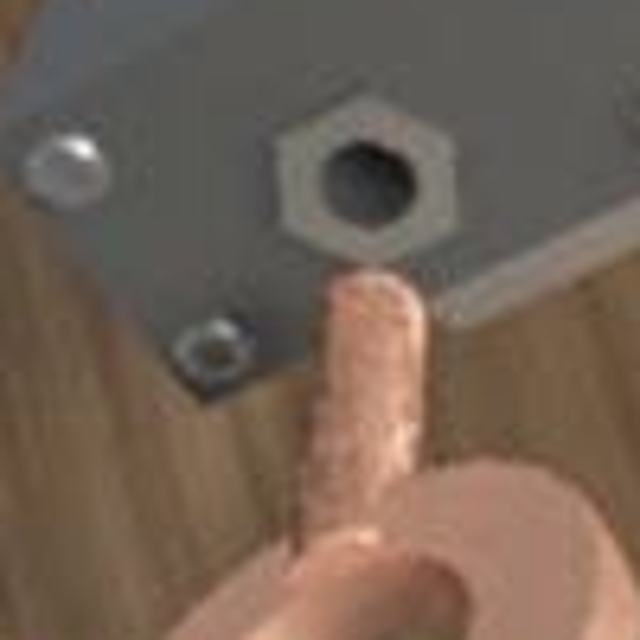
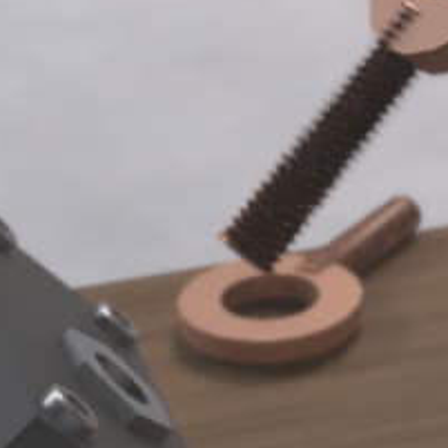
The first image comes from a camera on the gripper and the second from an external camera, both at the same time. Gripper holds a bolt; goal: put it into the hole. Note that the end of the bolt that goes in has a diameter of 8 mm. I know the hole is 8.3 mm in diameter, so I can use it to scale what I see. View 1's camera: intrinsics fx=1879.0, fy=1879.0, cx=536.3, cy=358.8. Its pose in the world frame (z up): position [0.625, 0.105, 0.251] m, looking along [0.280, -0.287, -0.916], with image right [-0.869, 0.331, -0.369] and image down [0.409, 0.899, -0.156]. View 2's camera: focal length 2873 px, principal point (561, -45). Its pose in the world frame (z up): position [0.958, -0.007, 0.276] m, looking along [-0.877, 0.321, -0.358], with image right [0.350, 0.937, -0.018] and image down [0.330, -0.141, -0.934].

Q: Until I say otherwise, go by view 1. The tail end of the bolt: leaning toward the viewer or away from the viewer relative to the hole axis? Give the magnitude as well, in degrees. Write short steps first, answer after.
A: If it were straight, the bolt would be seen about 34° from end-on
It's seen about 28° from end-on
Its tail end leans 34 - 28 = 6° toward the viewer, so its tip points away from the viewer
Answer: 6° toward
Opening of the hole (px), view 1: (367, 185)
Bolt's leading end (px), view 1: (371, 317)
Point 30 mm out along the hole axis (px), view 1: (339, 405)
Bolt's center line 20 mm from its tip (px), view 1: (362, 462)
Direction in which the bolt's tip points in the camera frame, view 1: [-0.05, -0.48, 0.87]
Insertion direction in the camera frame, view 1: [-0.01, -0.58, 0.82]
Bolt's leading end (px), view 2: (243, 256)
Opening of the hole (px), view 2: (122, 378)
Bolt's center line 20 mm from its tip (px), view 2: (352, 115)
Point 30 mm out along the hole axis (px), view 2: (308, 186)
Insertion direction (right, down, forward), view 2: [-0.70, 0.72, -0.01]
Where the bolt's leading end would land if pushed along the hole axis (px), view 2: (125, 378)
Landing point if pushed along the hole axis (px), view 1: (385, 187)
